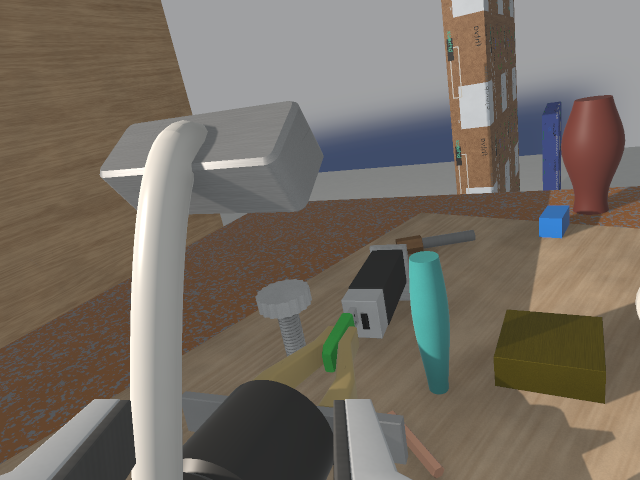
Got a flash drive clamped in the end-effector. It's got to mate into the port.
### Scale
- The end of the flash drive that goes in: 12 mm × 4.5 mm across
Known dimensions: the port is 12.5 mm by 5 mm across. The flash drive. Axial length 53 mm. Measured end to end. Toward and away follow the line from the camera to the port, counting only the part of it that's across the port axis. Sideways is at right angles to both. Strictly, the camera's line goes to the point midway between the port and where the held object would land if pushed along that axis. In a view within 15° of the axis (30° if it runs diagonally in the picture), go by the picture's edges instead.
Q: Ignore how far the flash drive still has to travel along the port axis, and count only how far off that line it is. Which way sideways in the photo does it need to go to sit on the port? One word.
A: right
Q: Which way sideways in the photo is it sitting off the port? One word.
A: left
